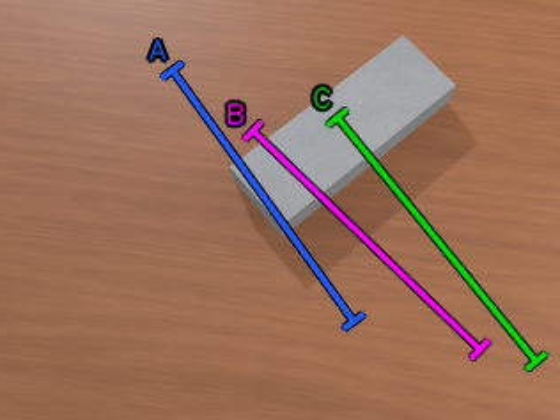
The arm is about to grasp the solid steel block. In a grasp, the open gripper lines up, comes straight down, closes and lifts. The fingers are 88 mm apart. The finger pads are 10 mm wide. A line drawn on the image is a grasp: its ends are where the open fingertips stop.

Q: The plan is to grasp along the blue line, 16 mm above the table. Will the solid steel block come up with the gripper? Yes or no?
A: No
